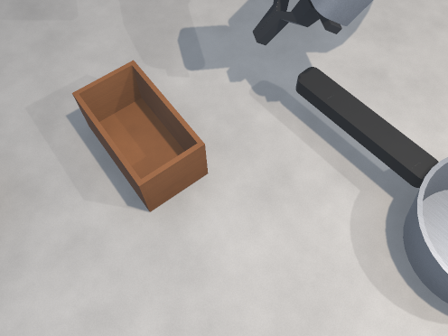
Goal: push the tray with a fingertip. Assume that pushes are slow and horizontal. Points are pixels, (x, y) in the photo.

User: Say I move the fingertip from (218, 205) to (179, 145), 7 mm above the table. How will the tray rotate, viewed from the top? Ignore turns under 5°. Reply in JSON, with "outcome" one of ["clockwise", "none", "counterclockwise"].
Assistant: {"outcome": "counterclockwise"}
